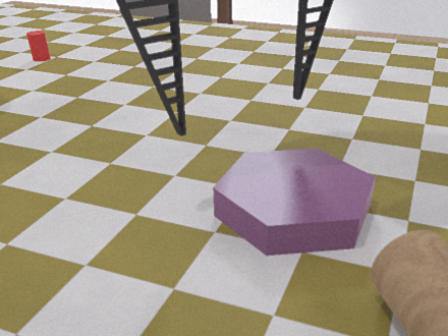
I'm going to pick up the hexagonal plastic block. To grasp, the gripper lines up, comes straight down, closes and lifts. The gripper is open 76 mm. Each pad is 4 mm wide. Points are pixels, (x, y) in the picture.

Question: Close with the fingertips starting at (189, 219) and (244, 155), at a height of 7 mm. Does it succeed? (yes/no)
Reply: no
